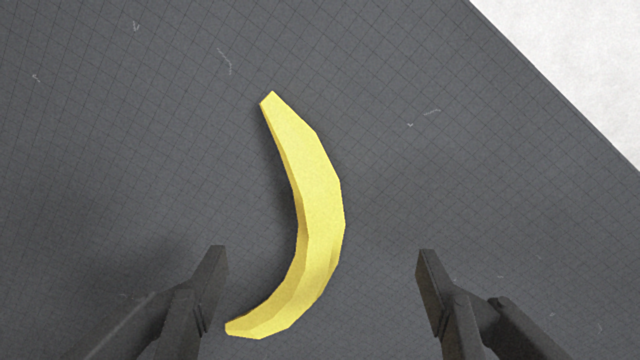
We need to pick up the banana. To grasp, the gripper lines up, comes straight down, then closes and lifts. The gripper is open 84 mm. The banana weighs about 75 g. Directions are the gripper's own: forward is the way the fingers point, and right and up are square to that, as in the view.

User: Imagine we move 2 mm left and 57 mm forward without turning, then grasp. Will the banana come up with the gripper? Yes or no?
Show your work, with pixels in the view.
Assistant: Open fingertips: (249, 192) and (391, 194)
Their height above the table: 5 mm
Way in: clear.
The fingers overlap it by 19 mm from their tips.
Width at the pads: 28 mm
Once gripped, the pads press on it head-on.
Weight: about 75 g
Center of mass: (298, 254), 45 mm horizontally from the middle of where it's gripped
The pads can hold that.
Answer: Yes

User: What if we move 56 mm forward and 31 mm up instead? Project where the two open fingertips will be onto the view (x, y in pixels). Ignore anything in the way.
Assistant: (247, 144) and (400, 146)

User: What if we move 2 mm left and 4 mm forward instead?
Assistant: (225, 252) and (411, 255)

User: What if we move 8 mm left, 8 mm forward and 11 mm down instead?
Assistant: (217, 264) and (392, 267)
